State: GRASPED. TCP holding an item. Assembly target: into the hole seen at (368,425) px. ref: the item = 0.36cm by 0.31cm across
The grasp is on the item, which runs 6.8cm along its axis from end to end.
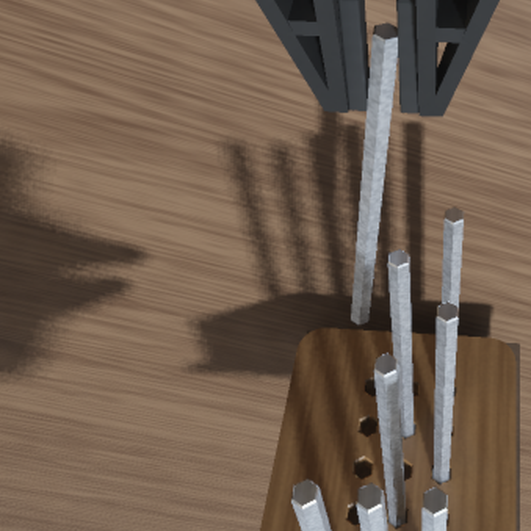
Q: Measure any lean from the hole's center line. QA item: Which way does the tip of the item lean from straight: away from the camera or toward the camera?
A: The tip leans 2° away from the camera.
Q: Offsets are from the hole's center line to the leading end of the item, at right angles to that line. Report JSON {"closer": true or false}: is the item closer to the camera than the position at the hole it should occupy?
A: {"closer": false}
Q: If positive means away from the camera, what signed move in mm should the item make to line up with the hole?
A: -4.0 mm
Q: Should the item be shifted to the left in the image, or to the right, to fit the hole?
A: It should be shifted to the left.
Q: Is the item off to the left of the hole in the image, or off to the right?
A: It's off to the right.
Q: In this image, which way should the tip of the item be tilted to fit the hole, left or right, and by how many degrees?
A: Right, 6 degrees
